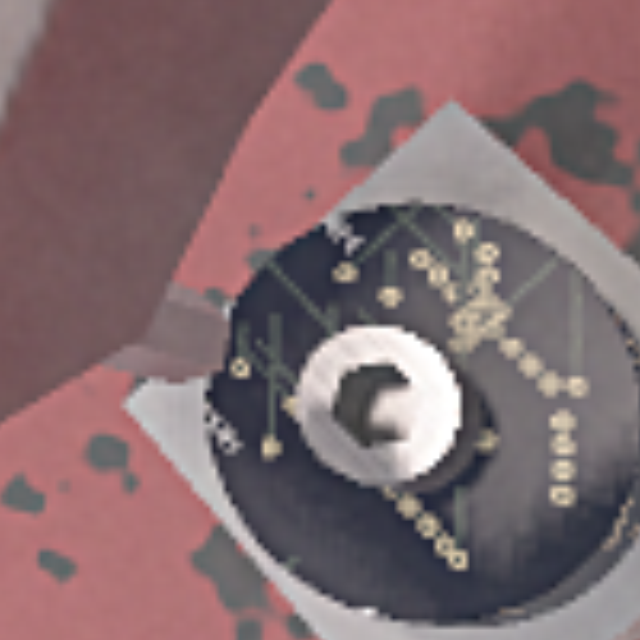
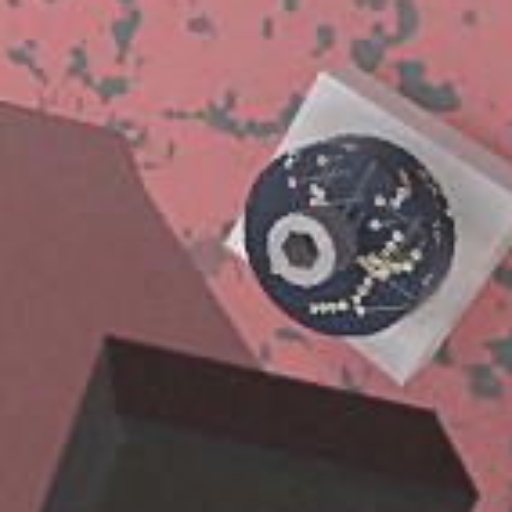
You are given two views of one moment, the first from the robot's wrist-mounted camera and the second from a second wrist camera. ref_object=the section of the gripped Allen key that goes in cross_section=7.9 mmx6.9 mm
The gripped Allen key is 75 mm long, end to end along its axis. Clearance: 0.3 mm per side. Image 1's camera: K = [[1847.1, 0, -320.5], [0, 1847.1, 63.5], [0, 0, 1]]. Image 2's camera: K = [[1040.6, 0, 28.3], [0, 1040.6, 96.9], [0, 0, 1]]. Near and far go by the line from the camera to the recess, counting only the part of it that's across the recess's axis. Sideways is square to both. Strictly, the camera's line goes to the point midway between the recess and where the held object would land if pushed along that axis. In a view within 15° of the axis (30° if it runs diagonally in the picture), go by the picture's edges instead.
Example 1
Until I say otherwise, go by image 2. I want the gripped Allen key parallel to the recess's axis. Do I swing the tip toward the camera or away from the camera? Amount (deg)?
Hard to tell from this view: probably between 13° toward and 28° away. A closer look or another angle would help.
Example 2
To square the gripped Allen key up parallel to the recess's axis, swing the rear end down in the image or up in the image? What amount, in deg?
Can't tell exactly from this view: somewhere between 30° up and 12° down. A closer look or another angle would help.
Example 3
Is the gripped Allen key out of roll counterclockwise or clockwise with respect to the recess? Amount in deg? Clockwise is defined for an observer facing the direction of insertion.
counterclockwise, 6°
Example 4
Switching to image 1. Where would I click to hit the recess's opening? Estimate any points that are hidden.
(376, 403)
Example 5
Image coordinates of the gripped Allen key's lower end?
(189, 338)
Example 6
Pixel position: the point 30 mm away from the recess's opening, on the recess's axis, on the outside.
(282, 358)
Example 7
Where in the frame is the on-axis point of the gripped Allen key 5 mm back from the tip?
(166, 331)
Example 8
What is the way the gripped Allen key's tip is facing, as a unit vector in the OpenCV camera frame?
[0.57, 0.23, 0.79]
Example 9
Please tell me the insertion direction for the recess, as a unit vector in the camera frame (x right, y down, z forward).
[0.55, 0.27, 0.79]
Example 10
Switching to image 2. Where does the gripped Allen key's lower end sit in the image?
(210, 254)
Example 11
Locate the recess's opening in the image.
(300, 250)
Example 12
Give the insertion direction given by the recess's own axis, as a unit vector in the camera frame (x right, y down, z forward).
[0.66, -0.12, 0.74]
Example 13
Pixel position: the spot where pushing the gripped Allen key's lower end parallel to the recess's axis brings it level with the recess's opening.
(296, 217)
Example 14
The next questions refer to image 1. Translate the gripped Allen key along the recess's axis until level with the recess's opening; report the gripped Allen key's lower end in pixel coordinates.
(303, 389)
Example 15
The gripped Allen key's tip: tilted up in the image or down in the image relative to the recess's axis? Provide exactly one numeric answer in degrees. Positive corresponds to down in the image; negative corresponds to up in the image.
-3
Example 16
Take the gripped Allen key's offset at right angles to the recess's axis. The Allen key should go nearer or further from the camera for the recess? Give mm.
Nearer, 6.6 mm.
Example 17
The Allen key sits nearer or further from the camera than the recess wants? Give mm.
Further, 6.6 mm.
